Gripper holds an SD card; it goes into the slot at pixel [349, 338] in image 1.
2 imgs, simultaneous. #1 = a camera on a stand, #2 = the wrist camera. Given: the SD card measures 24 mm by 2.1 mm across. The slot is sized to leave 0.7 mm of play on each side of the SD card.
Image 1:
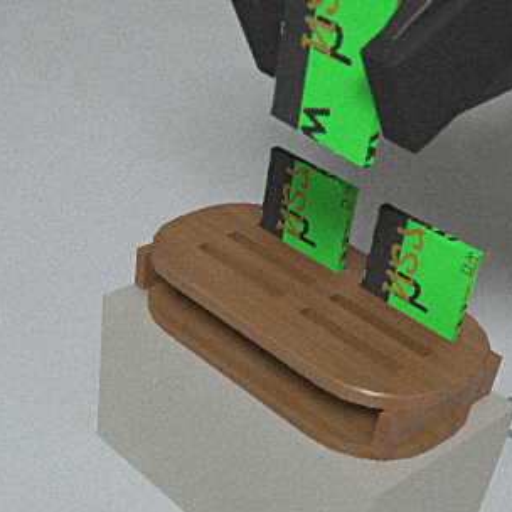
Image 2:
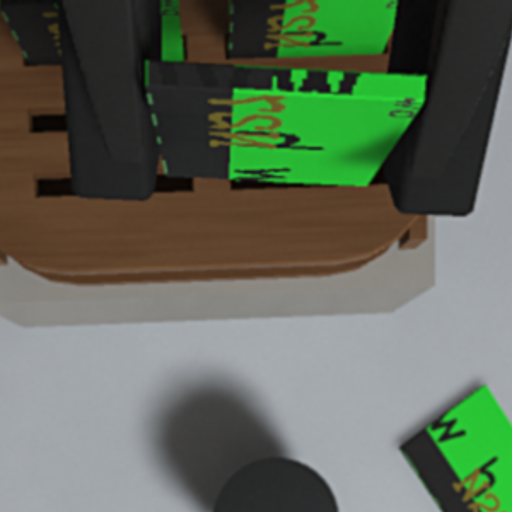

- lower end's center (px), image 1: (319, 139)
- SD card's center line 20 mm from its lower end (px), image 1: (338, 24)
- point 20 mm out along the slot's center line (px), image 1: (369, 251)
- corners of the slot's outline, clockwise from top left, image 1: (297, 311), (308, 306), (404, 367), (393, 373)
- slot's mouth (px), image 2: (309, 175)
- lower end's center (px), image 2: (266, 171)
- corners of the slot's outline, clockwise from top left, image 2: (229, 166), (388, 160), (388, 184), (230, 190)
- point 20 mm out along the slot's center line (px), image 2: (323, 138)
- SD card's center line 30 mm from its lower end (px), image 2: (284, 88)
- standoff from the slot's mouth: 40.6 mm
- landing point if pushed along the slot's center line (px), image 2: (253, 237)
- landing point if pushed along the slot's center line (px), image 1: (284, 331)
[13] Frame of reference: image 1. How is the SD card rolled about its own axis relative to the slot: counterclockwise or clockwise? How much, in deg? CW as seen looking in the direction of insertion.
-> clockwise, 5 degrees
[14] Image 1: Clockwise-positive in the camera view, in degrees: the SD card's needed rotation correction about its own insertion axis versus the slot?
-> -5°
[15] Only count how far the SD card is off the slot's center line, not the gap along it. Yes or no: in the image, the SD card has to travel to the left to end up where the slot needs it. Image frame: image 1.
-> No
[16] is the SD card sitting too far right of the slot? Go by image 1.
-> no
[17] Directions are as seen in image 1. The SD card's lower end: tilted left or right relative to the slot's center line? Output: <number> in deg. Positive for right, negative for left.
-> +1
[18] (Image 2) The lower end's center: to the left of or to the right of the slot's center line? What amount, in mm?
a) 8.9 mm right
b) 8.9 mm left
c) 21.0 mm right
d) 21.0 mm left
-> b
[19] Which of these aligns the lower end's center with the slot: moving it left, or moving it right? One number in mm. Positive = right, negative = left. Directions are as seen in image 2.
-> +8.9
